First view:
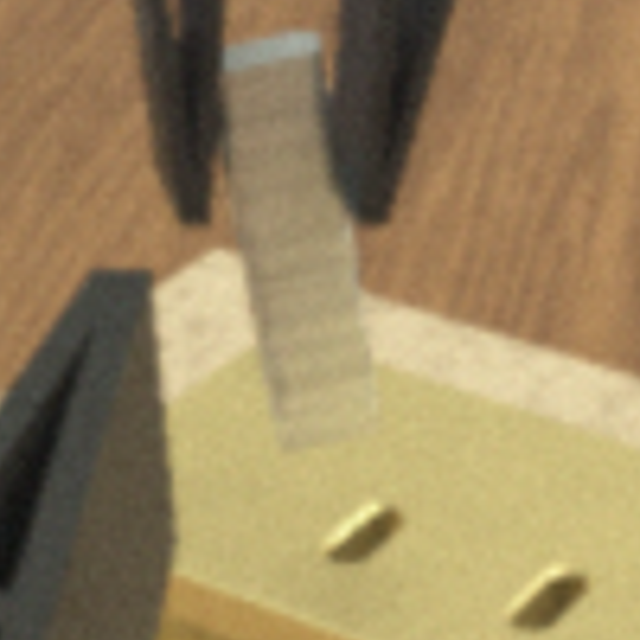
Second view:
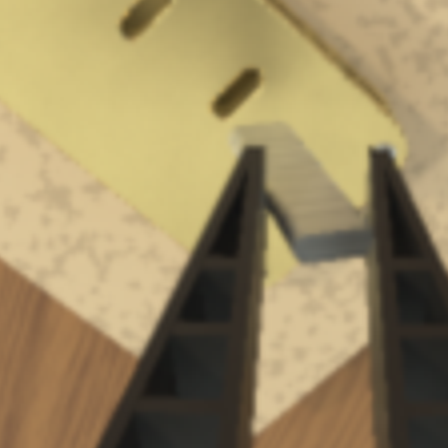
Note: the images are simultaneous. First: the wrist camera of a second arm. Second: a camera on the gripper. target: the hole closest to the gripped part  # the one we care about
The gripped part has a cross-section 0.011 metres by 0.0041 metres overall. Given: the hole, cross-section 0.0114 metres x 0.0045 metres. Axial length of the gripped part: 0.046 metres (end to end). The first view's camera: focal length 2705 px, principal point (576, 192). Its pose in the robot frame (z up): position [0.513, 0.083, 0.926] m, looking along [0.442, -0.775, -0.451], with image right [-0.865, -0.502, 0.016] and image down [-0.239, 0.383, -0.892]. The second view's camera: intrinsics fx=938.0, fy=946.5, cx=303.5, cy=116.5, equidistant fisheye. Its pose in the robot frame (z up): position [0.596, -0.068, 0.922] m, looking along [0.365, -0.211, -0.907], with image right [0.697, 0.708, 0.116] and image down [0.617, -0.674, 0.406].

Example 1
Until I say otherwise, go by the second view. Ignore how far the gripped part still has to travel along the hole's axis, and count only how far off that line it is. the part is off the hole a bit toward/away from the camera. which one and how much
away, 3.3 mm
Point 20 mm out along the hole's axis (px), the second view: (243, 143)

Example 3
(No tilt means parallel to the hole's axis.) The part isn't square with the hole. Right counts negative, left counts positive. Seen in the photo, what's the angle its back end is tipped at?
-8°
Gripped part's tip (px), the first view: (328, 431)
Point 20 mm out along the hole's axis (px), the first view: (363, 365)

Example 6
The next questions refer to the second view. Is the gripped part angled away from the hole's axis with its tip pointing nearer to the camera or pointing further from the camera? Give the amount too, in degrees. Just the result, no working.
Further, 7 degrees

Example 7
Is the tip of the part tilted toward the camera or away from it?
away
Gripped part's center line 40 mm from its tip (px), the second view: (323, 227)
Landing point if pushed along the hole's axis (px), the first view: (331, 522)

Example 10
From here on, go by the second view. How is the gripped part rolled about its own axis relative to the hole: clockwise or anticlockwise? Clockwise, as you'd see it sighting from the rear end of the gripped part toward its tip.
Clockwise

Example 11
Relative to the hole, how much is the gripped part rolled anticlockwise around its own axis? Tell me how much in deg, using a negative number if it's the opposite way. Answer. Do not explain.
-44
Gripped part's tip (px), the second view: (260, 135)
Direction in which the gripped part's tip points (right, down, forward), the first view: [0.08, 0.81, 0.59]
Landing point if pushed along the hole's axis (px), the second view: (255, 108)
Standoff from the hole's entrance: 11.1 mm
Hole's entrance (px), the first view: (366, 533)
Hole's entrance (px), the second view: (237, 94)
